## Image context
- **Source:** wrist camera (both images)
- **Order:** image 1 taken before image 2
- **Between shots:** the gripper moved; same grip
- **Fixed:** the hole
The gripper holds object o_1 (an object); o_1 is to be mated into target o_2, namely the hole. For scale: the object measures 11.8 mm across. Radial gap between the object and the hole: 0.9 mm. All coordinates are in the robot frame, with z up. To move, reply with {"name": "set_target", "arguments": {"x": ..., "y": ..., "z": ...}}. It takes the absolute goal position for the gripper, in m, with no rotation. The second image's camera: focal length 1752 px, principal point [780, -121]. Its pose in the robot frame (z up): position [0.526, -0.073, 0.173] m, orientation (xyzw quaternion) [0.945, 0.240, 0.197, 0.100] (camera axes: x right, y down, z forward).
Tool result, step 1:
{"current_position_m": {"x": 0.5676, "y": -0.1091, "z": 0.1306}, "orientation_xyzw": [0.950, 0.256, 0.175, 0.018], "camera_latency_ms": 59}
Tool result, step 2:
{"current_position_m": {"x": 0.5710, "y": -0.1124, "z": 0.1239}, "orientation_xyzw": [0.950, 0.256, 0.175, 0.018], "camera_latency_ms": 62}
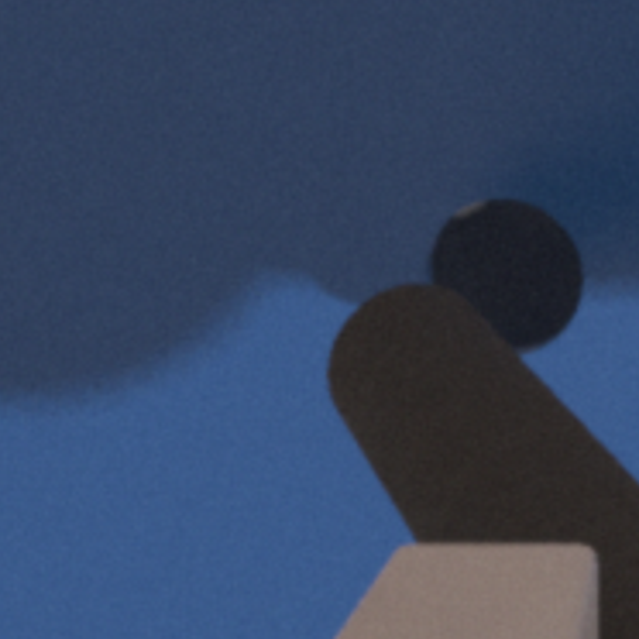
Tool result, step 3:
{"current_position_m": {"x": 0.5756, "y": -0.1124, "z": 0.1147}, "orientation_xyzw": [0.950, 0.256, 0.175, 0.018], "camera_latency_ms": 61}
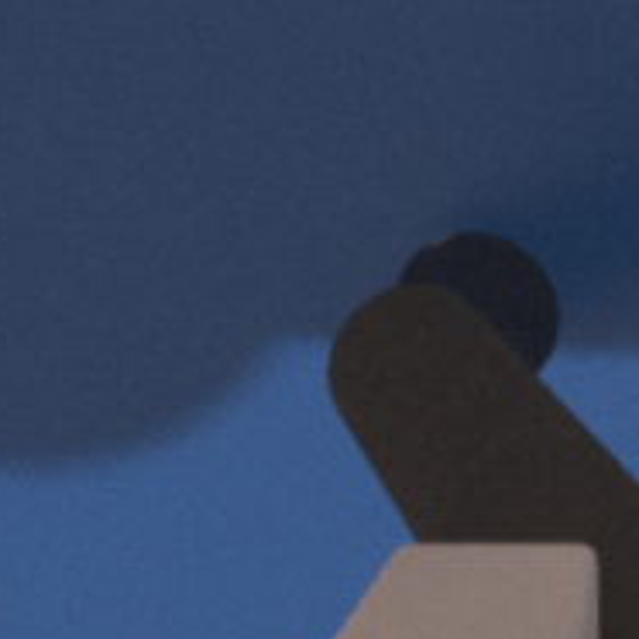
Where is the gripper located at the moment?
{"x": 0.5756, "y": -0.1124, "z": 0.1147}
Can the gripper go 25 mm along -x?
{"name": "set_target", "arguments": {"x": 0.5506, "y": -0.1124, "z": 0.1147}}
